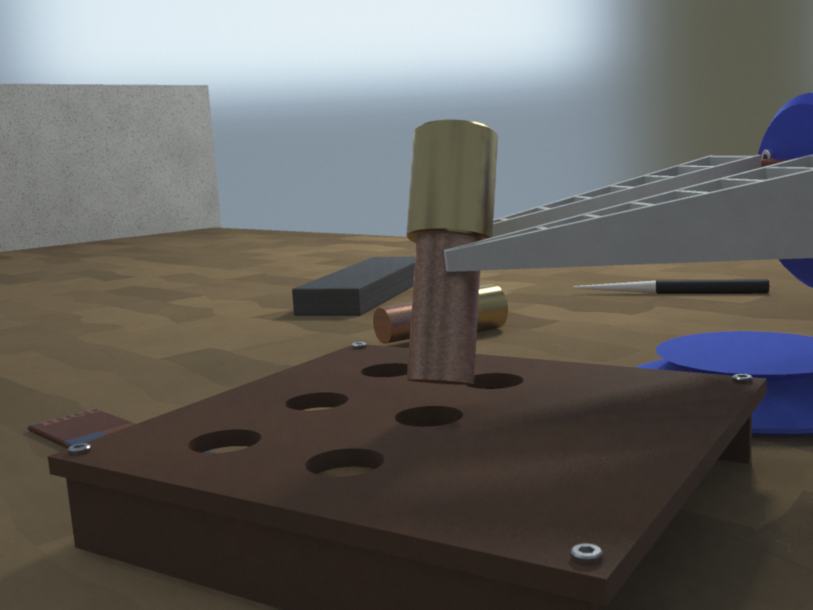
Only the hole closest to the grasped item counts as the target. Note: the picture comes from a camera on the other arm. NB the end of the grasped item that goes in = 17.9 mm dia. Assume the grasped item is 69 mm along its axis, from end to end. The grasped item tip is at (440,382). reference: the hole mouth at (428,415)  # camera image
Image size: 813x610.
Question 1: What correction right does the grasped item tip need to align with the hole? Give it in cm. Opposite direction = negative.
-0.35
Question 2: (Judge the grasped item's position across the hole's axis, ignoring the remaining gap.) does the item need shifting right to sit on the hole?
no
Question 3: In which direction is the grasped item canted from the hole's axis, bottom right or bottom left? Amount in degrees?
left, 7°
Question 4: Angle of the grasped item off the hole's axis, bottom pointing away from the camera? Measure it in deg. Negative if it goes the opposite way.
-18
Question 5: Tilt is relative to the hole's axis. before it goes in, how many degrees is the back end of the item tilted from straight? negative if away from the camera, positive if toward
-18°
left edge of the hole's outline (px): (394,417)
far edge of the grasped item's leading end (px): (438,383)
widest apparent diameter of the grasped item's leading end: 67 px
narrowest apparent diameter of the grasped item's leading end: 4 px
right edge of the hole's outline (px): (463,414)
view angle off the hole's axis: 73°
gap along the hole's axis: 0.94 cm
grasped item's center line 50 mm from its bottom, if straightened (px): (430,193)
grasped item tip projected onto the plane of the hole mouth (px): (442,416)
